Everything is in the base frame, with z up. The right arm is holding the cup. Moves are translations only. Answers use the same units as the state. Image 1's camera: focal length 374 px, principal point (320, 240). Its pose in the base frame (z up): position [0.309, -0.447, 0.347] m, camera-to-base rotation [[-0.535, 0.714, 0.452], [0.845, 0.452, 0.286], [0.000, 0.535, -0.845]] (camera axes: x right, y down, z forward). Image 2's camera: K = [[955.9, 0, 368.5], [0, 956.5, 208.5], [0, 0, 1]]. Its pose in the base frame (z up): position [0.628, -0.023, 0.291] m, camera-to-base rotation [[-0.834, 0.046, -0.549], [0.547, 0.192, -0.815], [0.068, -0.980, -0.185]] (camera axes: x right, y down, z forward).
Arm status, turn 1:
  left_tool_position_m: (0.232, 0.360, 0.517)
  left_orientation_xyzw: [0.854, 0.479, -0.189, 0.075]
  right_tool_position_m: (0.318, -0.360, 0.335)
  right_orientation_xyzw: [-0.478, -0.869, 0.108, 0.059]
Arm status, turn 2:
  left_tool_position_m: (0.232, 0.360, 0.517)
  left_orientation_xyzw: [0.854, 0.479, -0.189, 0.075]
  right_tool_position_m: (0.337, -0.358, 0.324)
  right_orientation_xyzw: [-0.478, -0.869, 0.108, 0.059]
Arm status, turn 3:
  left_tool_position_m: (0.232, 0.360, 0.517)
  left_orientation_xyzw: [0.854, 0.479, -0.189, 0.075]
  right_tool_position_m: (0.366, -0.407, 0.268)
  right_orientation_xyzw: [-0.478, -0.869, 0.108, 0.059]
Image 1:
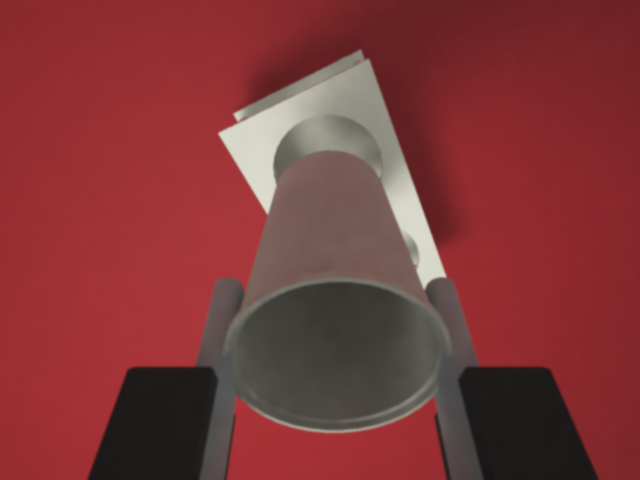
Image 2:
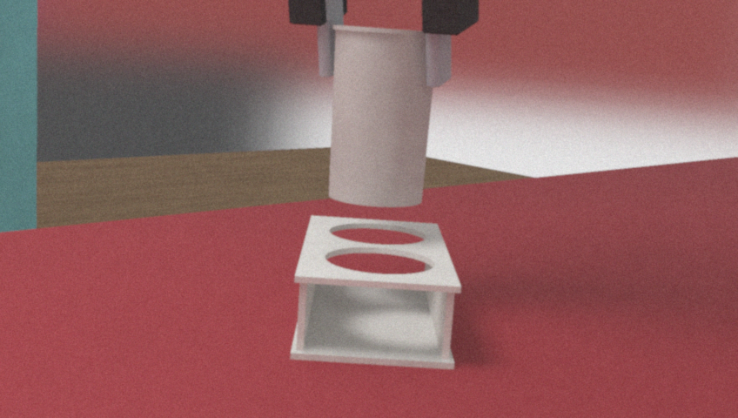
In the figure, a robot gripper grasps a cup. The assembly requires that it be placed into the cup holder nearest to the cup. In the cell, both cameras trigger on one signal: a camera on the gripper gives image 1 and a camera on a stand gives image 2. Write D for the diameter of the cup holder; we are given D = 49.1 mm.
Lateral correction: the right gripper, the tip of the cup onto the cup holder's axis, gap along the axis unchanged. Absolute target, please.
(0.360, -0.411, 0.268)
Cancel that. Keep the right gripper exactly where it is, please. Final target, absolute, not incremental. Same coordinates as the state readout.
(0.366, -0.407, 0.268)
